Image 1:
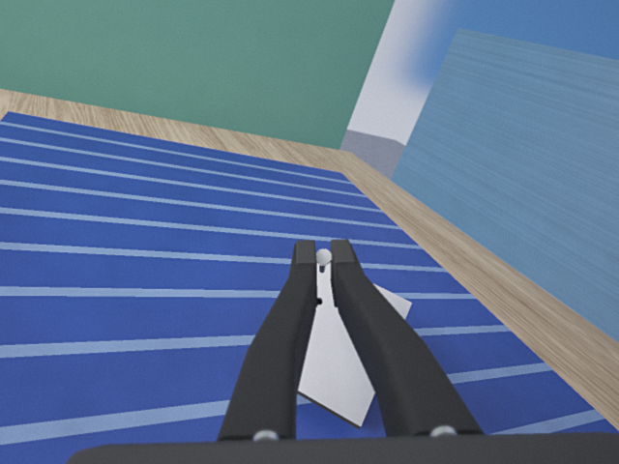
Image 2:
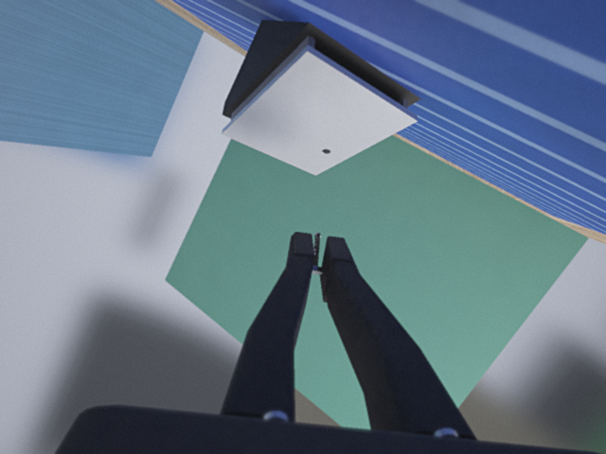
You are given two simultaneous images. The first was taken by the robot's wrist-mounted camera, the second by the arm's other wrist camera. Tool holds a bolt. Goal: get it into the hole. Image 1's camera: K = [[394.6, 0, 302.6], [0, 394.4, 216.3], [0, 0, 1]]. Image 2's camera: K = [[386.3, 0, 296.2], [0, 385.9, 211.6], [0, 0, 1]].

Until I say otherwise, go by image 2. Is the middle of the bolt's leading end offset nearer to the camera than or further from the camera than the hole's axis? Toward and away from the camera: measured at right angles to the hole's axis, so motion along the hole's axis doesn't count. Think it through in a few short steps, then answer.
Image 2: tip at (317, 233), hole at (326, 151)
Image 1: tip at (322, 270), hole at (319, 301)
Let g be the gap along the axis, d the offset away from image 2's camera, and s the offset to the right in image 2
s ≈ -0.8 mm
In image 2 it looks 39.0 mm out along the axis: 0.85 g + 0.52 d = 39.0
In image 1 it looks 14.6 mm out along the axis: 0.25 g + 0.93 d - 0.28 s = 14.6
Solving: g = 43.6 mm, d = 3.7 mm
Answer: Further
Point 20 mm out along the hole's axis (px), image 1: (320, 291)
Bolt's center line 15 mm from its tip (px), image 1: (323, 259)
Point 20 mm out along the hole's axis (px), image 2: (323, 186)
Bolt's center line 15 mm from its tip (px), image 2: (315, 263)
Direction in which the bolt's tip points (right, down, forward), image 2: [0.10, -0.92, 0.38]
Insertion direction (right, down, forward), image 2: [0.10, -0.92, 0.38]
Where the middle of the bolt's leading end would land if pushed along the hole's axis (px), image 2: (324, 155)
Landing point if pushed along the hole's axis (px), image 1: (319, 294)
